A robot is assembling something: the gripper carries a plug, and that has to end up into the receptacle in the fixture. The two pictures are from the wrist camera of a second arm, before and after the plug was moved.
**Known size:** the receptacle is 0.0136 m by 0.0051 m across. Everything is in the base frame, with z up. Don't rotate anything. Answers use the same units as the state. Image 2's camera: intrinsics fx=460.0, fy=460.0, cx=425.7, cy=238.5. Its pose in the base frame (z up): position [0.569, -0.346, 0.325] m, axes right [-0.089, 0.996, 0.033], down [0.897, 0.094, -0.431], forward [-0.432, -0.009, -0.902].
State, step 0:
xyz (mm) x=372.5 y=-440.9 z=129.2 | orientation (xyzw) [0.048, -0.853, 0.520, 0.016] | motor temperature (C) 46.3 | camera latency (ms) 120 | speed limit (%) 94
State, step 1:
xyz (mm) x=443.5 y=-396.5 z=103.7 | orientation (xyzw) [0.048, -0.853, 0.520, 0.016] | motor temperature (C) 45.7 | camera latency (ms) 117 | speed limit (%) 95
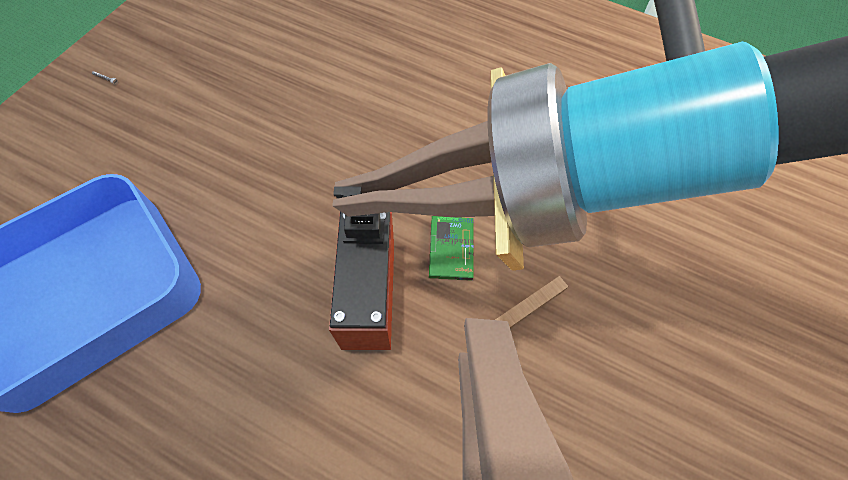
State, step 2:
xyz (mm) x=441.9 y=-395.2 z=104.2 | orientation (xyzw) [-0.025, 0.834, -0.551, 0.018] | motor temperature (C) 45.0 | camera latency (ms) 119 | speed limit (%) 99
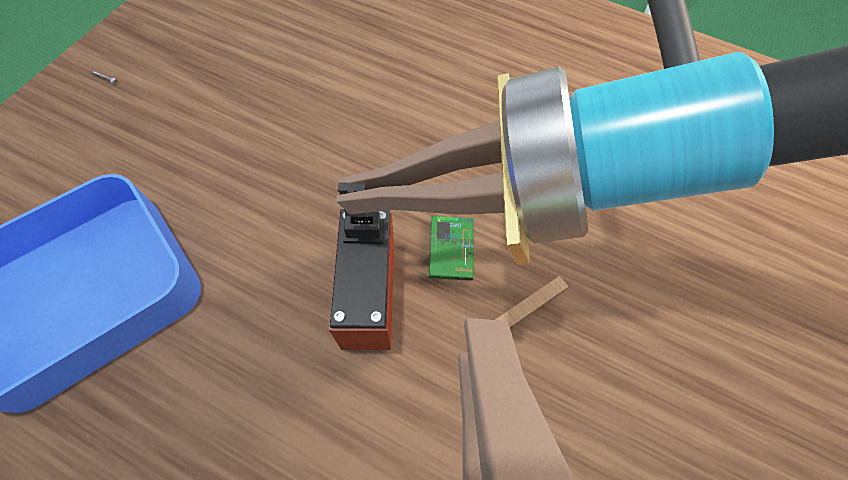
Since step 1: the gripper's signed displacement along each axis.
x=-1.6 y=1.3 z=0.5

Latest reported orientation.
[-0.025, 0.834, -0.551, 0.018]

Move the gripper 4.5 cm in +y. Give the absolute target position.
x=441.9 y=-350.2 z=104.2

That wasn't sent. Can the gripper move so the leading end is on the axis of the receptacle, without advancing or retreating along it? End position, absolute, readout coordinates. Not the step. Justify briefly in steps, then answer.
Now at x=441.9 y=-395.2 z=104.2
Move by x=-0.2 y=2.0 z=0.0
x: 441.9 - 0.2 = 441.7
y: -395.2 + 2.0 = -393.2
z: 104.2 + 0.0 = 104.2
Answer: x=441.7 y=-393.2 z=104.2
